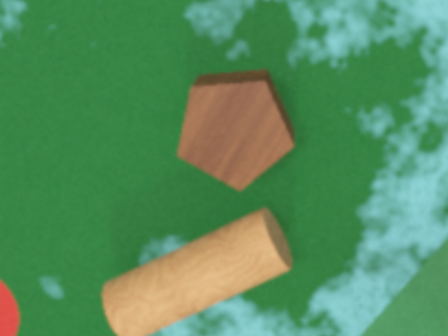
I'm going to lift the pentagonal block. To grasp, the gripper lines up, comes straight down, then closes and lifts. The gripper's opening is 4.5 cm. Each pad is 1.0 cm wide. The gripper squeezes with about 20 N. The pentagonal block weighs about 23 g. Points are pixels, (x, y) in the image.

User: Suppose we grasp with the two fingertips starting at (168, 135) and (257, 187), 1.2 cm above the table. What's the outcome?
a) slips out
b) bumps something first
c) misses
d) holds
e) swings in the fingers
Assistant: d
